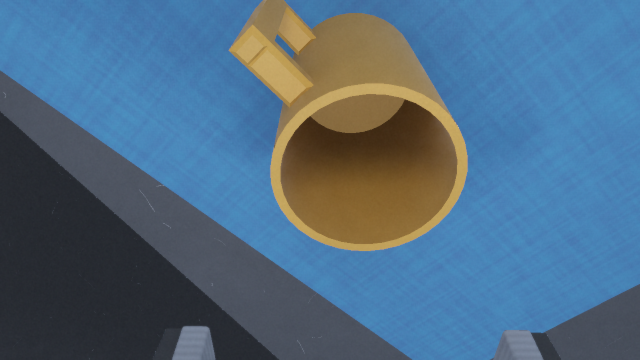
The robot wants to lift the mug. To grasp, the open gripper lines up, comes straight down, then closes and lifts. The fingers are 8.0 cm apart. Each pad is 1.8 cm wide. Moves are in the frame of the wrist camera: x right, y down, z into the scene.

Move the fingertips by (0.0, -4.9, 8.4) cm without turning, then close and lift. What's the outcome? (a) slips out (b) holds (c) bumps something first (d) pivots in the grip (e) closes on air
a
